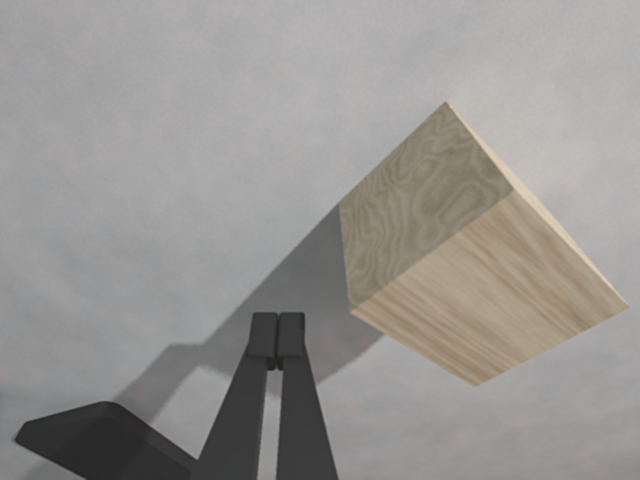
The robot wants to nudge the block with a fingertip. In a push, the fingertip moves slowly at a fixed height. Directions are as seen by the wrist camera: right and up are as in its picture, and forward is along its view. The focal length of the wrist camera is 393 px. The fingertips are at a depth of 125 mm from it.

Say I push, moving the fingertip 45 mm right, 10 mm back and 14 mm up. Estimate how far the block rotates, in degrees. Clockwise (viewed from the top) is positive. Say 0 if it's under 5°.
0
